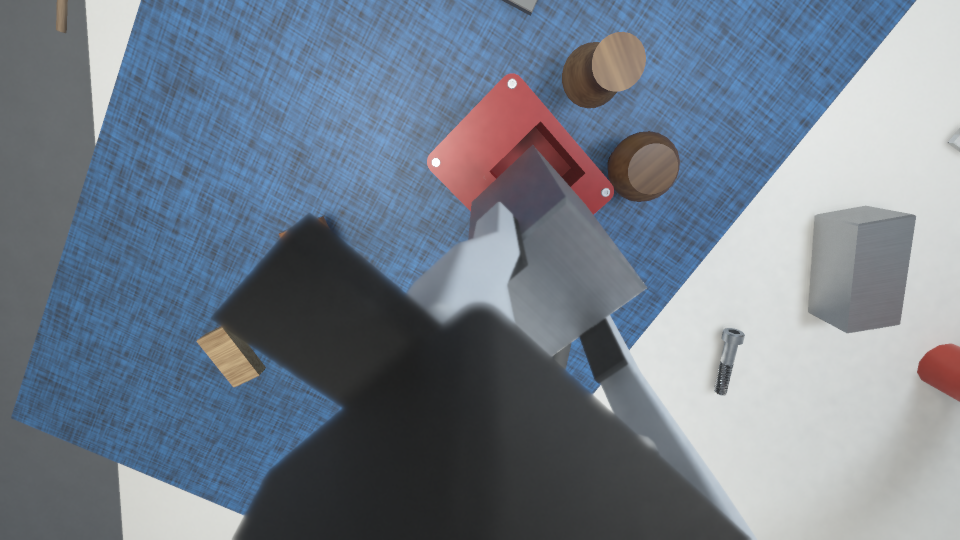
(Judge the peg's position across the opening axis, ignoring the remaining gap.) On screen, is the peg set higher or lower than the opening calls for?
lower
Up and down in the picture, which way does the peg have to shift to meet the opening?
Up
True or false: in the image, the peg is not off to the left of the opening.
False
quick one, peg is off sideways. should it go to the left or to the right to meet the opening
to the right
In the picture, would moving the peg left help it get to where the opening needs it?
No
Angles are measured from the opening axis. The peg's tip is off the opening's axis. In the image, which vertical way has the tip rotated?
Up
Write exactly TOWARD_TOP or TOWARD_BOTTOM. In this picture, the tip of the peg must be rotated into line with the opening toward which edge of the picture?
TOWARD_BOTTOM
